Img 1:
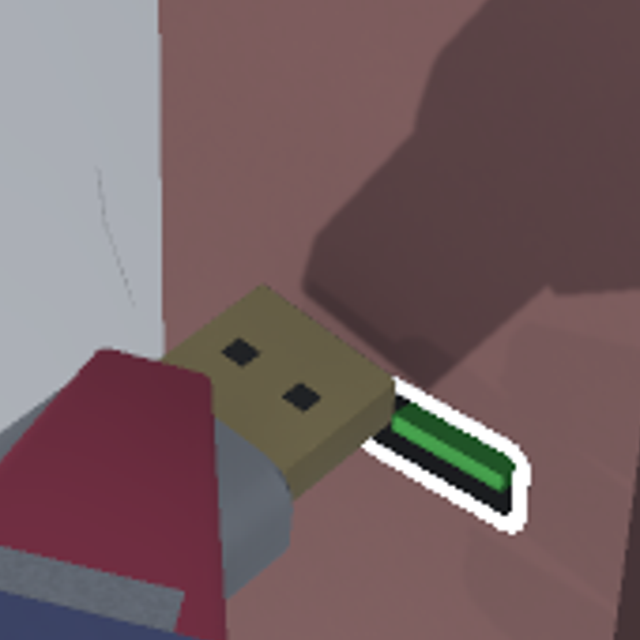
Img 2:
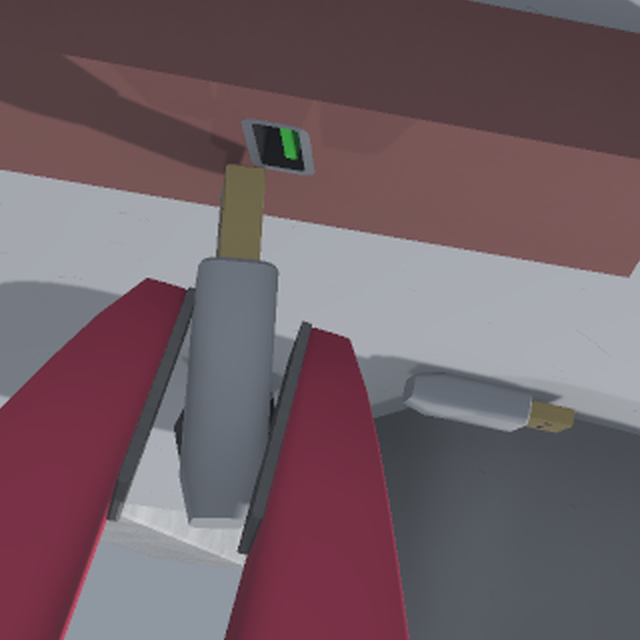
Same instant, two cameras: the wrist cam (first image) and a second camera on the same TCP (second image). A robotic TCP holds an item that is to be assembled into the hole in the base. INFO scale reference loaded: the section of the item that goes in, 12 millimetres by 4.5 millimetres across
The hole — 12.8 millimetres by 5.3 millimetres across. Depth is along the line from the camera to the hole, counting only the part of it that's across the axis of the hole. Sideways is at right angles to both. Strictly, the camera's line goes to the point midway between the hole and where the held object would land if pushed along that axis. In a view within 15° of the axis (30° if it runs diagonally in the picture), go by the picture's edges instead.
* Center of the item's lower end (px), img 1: [328, 351]
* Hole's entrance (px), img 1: [439, 447]
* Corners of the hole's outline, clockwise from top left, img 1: [369, 376], [516, 459], [510, 520], [366, 437]
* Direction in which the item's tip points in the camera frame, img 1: [0.57, -0.55, 0.61]
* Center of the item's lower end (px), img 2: [242, 182]
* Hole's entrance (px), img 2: [279, 148]
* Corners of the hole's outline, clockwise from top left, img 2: [251, 122], [298, 130], [305, 172], [261, 164]
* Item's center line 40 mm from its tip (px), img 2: [218, 513]
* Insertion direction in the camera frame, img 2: [0.13, -0.95, 0.28]
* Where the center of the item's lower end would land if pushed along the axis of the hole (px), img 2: [246, 167]
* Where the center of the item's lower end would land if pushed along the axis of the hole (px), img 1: [348, 339]

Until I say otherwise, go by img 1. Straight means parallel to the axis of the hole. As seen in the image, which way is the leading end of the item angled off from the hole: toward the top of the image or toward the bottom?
top

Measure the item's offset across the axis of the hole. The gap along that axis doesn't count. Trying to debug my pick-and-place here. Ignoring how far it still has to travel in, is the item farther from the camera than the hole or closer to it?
Farther

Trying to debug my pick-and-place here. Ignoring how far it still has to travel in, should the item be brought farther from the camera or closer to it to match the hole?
Closer

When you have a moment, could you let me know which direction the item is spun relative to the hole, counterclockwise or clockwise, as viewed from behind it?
Clockwise

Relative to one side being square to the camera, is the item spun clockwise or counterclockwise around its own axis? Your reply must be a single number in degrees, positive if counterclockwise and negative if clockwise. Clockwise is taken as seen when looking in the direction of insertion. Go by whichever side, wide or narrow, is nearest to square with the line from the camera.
28

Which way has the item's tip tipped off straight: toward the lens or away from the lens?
Toward the lens, by 6°.

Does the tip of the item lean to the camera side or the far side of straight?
It leans to the camera side, by 6°.

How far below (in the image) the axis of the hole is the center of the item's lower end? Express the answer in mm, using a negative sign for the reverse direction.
-9
